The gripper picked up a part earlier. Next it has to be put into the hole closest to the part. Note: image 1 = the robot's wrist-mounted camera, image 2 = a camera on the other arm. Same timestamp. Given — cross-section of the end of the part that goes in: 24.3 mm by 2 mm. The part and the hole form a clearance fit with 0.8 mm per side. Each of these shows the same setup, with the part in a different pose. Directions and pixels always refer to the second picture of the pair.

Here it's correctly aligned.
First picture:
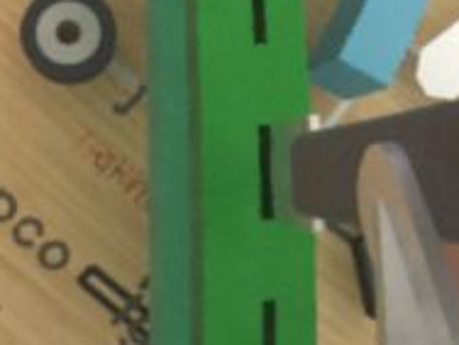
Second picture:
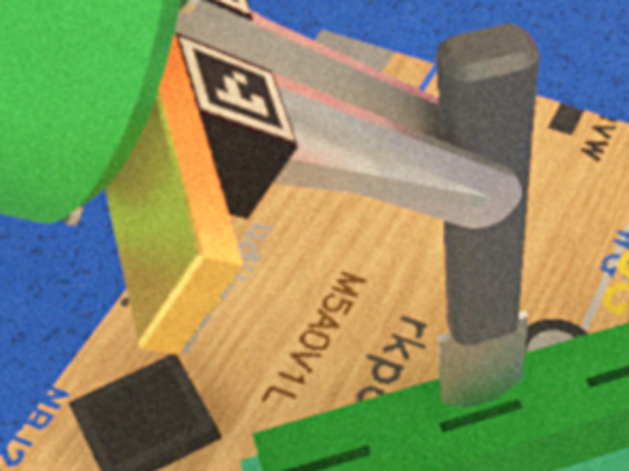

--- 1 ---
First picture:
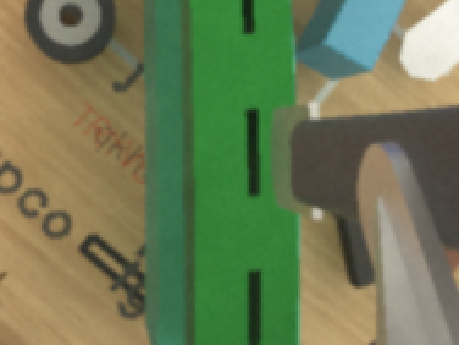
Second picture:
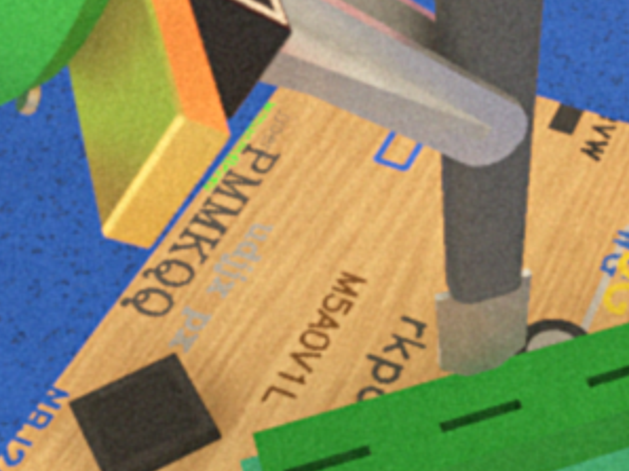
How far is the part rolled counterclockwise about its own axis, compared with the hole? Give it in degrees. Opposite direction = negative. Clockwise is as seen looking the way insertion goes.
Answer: 0.0

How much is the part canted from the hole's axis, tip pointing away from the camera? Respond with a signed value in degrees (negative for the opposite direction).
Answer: 0.0
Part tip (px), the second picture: (481, 370)

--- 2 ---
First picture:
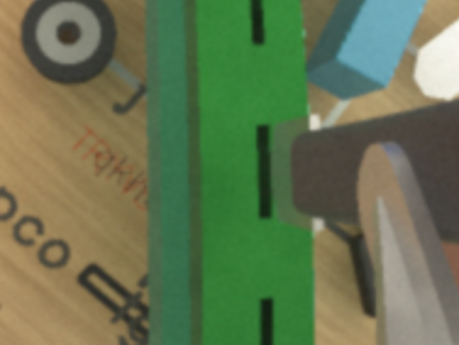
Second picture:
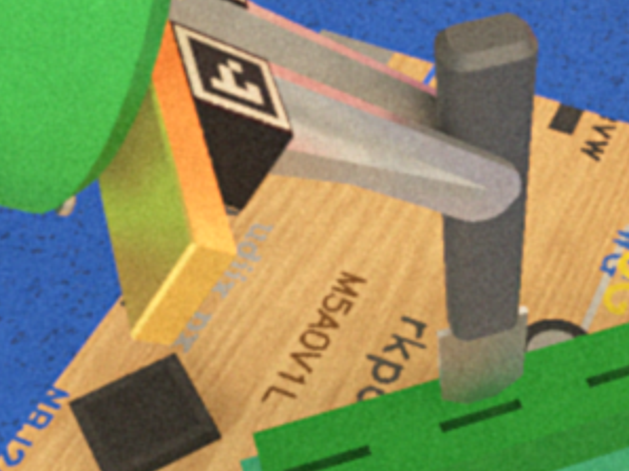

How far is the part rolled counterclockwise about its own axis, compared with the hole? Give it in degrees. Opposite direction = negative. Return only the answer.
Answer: 0.0

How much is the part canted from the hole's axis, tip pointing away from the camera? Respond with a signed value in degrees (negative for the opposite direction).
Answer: 0.0
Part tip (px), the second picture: (481, 398)

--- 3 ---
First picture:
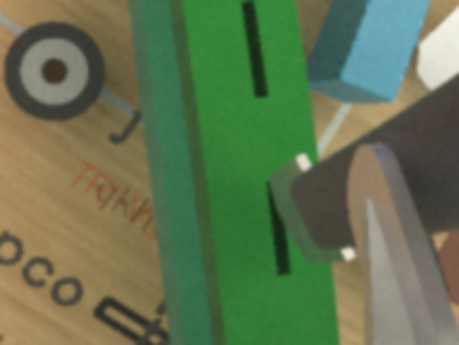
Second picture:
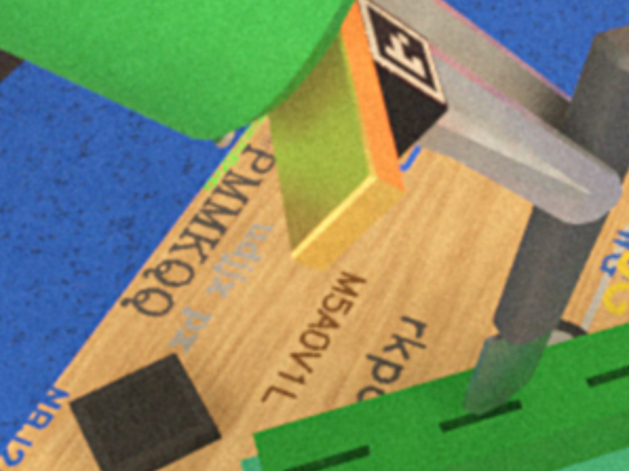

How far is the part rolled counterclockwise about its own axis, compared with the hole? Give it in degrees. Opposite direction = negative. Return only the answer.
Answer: 15.0

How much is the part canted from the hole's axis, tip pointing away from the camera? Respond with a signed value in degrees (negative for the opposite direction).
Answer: -5.3
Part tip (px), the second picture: (490, 408)
